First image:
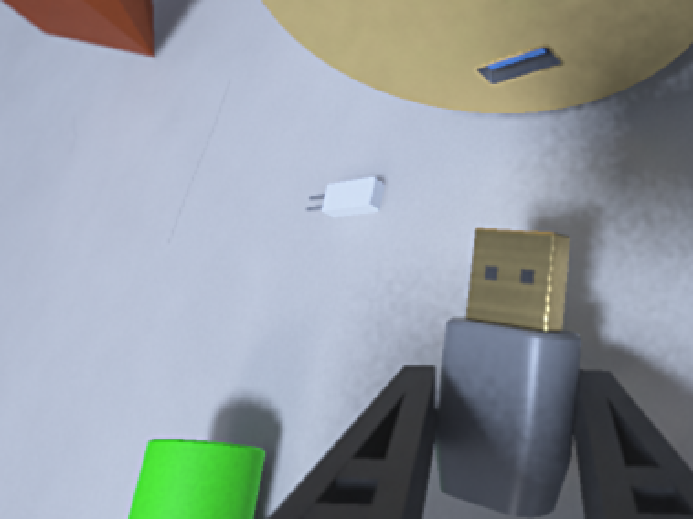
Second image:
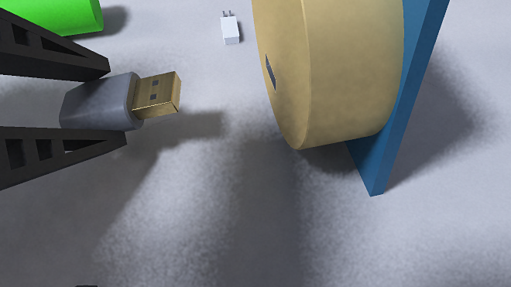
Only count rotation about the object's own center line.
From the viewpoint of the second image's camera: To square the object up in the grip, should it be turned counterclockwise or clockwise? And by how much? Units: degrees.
Counterclockwise, 30.4°

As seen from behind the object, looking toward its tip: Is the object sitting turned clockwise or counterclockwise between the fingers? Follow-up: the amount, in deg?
Counterclockwise, 30.4°
